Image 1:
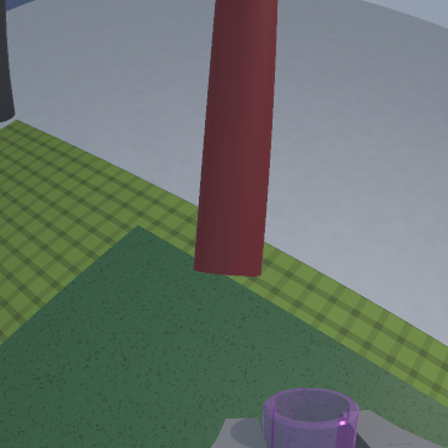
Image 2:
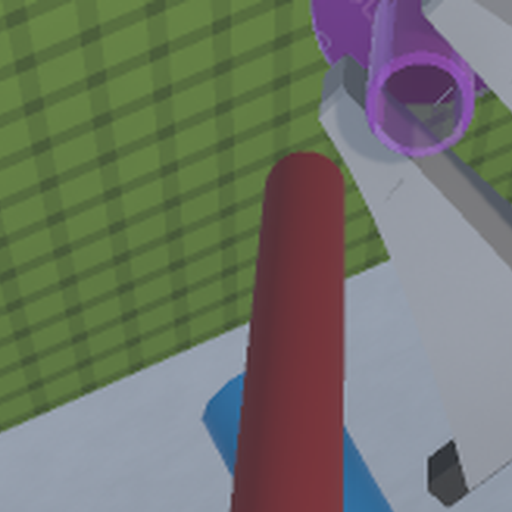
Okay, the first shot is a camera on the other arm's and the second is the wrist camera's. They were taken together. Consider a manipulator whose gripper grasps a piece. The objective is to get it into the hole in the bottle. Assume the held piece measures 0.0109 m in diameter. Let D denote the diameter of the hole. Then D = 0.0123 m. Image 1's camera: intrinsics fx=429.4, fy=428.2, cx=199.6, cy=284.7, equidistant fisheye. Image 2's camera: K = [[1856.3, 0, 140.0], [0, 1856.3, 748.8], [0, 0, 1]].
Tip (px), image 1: (227, 272)
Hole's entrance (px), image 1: (311, 404)
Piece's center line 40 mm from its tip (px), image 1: (244, 39)
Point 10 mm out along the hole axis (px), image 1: (314, 344)
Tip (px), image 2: (304, 191)
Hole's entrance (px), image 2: (419, 106)
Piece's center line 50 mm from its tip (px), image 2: (295, 348)
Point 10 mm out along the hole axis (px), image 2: (417, 137)
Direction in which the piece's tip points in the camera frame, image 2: [0.09, -0.59, 0.80]
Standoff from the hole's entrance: 20 mm
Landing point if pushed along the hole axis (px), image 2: (314, 128)
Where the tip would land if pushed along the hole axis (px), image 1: (228, 389)

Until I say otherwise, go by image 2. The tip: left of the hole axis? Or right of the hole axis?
Left

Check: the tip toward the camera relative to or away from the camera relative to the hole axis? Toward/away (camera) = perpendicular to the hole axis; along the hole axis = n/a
Away

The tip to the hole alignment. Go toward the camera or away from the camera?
Toward

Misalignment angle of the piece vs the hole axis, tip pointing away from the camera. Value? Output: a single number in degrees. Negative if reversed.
6

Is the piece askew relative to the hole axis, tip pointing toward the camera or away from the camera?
Away

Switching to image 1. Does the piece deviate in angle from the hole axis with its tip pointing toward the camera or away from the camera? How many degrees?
Toward, 3°

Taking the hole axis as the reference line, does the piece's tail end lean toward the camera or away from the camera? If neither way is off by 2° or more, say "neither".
Away

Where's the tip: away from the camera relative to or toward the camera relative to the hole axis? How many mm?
Away, 6 mm

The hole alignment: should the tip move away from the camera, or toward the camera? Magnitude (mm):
Toward, 6 mm
